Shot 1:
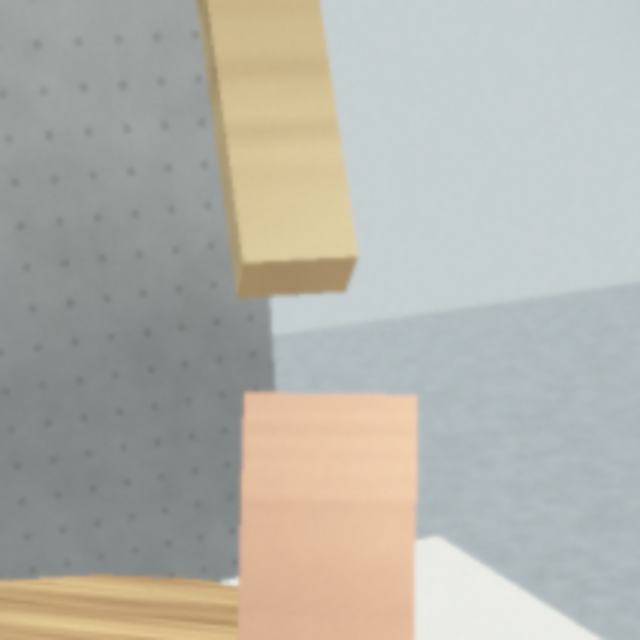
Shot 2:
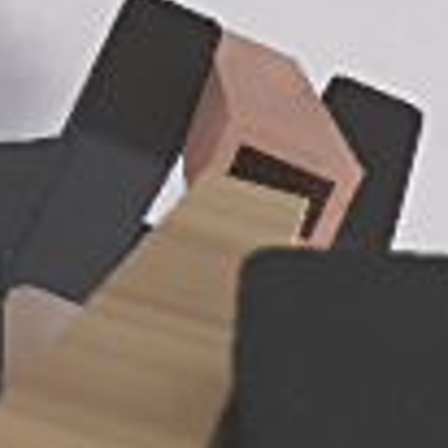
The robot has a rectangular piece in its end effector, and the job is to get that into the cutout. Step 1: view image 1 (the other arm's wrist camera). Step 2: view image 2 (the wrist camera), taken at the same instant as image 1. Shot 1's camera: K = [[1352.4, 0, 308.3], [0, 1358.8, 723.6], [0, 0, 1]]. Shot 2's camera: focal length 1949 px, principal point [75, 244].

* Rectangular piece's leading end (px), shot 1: [296, 277]
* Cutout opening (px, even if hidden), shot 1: [330, 418]
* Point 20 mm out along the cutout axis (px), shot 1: [335, 123]
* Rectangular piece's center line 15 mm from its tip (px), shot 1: [265, 62]
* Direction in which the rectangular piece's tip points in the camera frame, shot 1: [0.14, 0.98, -0.16]
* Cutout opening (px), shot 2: [275, 192]
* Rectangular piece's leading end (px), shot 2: [247, 216]
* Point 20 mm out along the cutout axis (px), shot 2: [296, 257]
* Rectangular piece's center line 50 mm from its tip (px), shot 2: [146, 384]
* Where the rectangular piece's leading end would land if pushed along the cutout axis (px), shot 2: [241, 190]
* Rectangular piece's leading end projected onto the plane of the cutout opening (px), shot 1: [293, 412]
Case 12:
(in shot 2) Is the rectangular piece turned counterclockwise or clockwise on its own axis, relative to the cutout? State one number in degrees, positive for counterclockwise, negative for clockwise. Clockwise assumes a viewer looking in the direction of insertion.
9
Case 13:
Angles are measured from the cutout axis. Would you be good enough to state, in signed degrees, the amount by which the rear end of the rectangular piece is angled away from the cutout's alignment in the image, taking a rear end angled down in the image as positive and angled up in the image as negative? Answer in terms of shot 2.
-4°
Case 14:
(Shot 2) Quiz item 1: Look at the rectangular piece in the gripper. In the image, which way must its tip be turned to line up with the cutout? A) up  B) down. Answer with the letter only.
A
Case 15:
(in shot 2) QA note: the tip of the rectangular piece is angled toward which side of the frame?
Right
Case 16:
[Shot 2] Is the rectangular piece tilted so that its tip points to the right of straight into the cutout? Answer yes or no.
yes
